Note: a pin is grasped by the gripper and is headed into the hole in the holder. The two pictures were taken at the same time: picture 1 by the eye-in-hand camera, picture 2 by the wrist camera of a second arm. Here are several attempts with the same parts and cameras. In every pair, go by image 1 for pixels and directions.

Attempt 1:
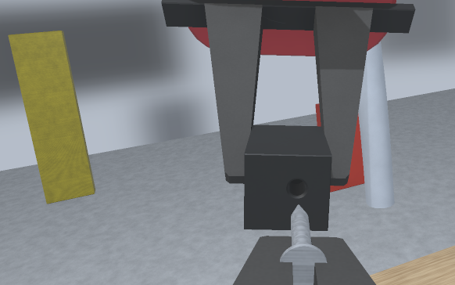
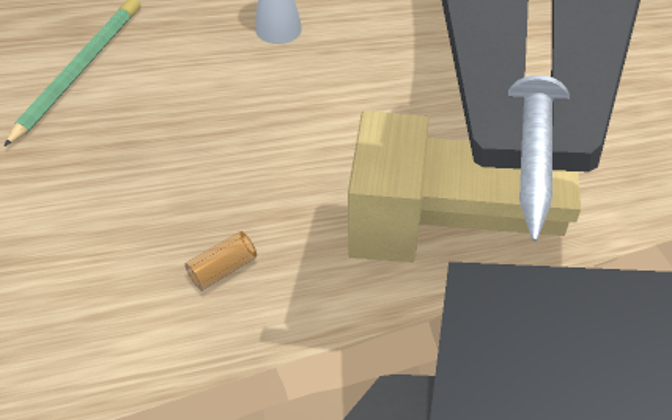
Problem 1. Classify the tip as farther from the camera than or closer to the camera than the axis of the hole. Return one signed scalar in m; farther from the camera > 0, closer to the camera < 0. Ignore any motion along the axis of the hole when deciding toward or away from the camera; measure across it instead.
0.0000

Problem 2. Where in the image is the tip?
x=298, y=205

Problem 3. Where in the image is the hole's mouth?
x=297, y=188

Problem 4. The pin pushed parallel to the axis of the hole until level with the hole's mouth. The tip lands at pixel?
x=297, y=188

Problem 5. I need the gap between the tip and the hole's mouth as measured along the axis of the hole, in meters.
0.0110

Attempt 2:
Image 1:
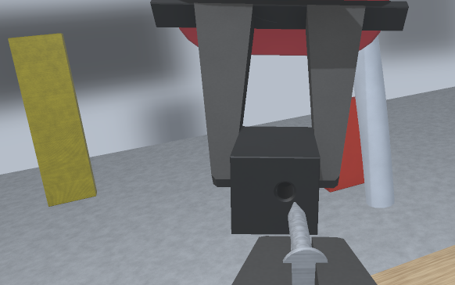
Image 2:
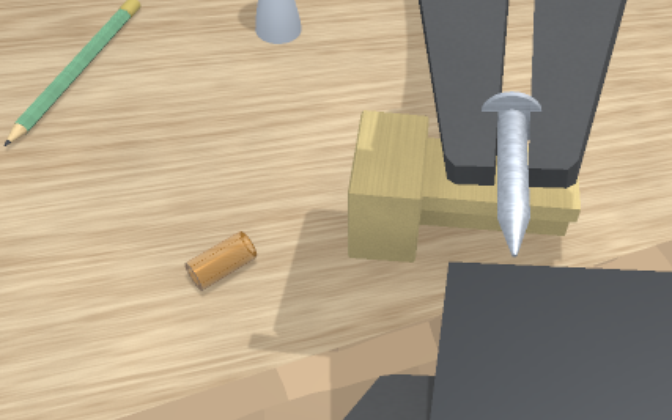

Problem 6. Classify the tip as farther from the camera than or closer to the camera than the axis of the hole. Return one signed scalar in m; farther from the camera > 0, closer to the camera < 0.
-0.0003

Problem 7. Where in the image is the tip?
x=294, y=203

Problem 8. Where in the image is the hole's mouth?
x=285, y=191

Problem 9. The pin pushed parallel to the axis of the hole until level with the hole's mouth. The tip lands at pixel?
x=293, y=190

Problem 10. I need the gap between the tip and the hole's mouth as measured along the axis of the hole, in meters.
0.0081

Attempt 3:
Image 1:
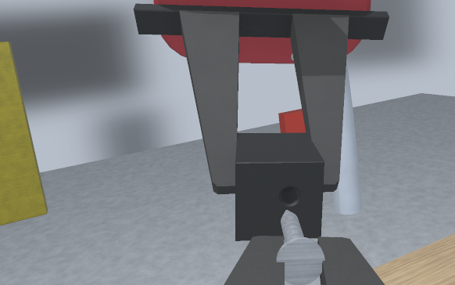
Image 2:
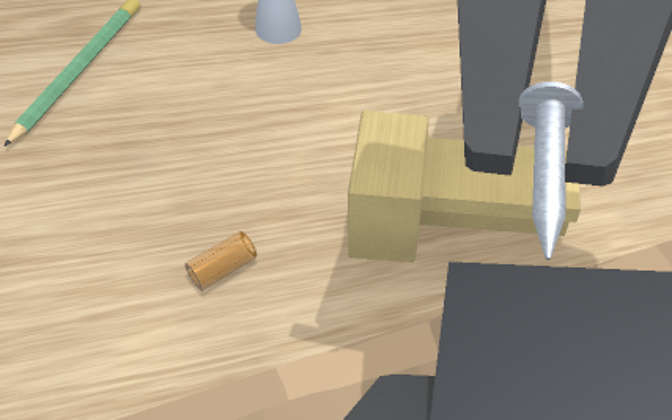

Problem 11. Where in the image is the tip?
x=286, y=210

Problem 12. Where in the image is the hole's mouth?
x=289, y=196

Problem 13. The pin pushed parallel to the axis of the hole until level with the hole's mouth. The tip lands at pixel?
x=283, y=197

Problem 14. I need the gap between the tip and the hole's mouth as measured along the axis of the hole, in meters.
0.0085
